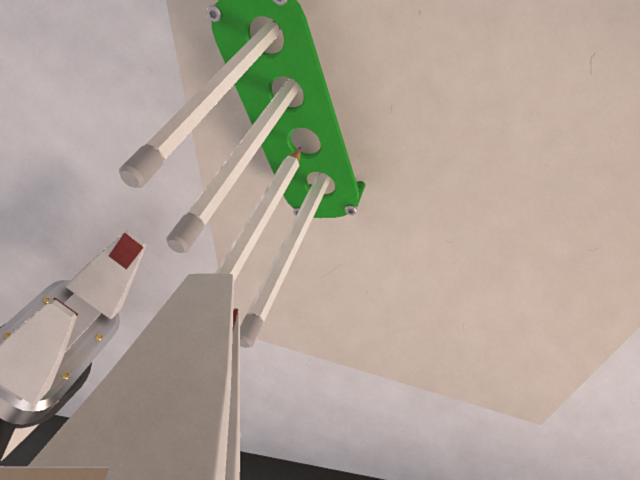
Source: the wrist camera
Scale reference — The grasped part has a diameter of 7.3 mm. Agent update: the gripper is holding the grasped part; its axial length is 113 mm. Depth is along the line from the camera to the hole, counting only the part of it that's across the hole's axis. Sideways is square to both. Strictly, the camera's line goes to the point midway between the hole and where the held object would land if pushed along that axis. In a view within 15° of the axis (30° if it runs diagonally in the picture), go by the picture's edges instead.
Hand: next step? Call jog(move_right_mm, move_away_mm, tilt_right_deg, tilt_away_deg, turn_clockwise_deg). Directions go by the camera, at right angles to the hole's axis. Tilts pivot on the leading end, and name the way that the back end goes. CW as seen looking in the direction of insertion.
jog(0.5, -1.0, 0, 0, 0)
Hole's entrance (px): (304, 143)
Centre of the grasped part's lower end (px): (300, 147)
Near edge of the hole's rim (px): (310, 131)
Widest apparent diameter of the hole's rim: 33 px
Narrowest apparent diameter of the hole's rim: 26 px
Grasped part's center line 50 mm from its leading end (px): (258, 219)
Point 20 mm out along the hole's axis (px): (289, 169)
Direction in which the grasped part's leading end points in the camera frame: [0.30, -0.69, 0.66]
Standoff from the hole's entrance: 2 mm
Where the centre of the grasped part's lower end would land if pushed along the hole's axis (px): (302, 144)
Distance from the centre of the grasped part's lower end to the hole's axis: 1 mm
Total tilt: 0°
